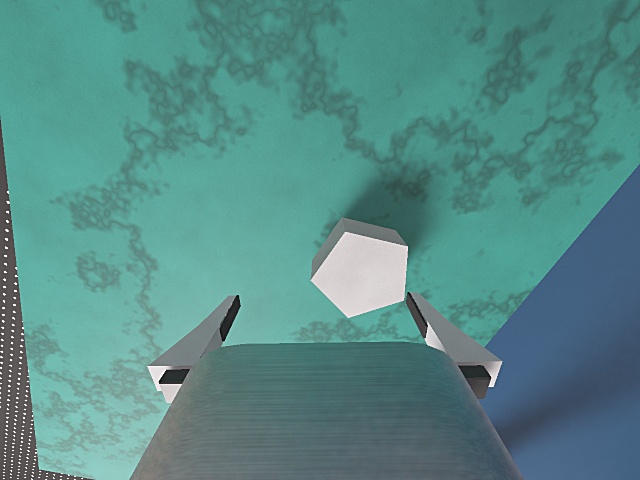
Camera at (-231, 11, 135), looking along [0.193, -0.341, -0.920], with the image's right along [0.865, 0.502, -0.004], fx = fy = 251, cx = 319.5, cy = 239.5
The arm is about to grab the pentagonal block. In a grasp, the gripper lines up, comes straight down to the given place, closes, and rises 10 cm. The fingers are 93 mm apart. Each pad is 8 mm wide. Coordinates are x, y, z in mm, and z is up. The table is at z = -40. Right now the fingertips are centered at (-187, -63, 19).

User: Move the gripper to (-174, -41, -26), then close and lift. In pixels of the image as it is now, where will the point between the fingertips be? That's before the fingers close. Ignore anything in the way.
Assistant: (352, 245)

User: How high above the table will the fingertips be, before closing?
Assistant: 14 mm

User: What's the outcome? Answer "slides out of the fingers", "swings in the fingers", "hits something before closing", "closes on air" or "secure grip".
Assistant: secure grip

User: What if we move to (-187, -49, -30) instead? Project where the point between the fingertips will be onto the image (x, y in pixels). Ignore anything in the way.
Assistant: (332, 243)

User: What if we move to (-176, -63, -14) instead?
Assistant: (336, 276)

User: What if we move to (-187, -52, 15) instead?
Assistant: (332, 281)

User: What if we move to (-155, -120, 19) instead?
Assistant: (320, 381)
